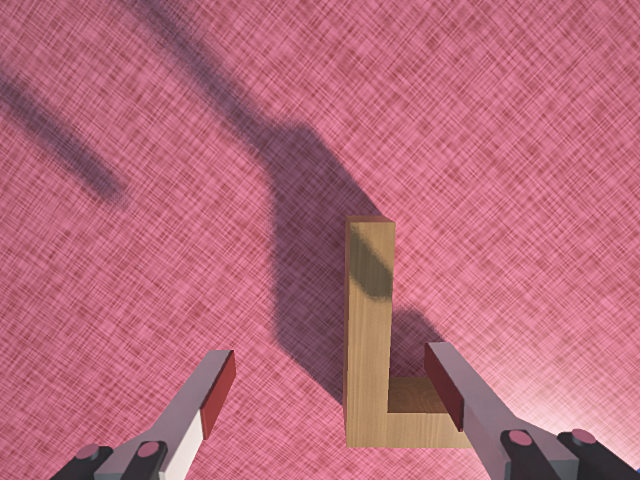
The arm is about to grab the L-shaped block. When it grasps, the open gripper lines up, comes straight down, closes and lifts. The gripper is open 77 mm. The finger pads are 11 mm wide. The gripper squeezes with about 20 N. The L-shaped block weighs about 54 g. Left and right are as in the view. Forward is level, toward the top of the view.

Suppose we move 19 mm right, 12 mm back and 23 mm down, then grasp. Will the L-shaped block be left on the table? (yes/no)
no

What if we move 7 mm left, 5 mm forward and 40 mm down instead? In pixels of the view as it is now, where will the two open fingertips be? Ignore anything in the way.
(242, 311) and (387, 306)

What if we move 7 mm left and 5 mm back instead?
(218, 374) and (405, 367)

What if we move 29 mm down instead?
(251, 329) and (405, 323)

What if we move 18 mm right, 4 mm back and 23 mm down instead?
(285, 343) and (445, 338)

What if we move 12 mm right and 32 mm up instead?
(246, 421) and (497, 413)

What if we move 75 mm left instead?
(53, 361) and (239, 354)
